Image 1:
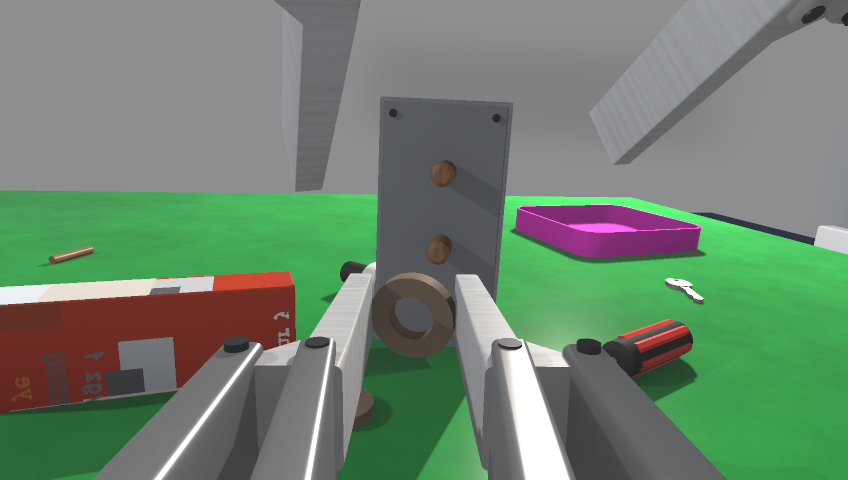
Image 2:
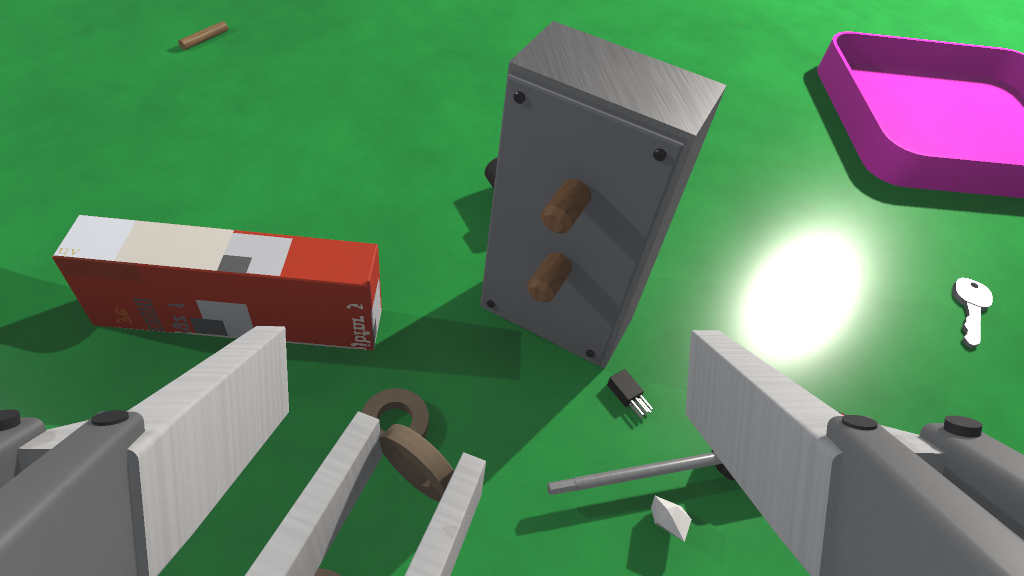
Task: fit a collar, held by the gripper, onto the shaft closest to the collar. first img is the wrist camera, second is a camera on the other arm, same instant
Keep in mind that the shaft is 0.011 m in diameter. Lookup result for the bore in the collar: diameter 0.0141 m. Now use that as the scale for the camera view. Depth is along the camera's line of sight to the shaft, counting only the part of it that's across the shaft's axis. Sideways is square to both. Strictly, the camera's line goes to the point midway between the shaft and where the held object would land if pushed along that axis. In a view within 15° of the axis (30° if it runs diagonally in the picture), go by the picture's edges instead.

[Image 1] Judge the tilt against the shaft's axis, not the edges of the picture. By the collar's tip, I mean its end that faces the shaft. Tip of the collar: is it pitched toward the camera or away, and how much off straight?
Toward, 5.7°

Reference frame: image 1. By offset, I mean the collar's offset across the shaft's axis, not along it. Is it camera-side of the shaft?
Yes.

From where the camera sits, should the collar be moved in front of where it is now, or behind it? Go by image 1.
behind

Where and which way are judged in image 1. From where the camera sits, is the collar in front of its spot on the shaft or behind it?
in front

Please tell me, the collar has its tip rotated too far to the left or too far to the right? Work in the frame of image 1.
Too far to the right.
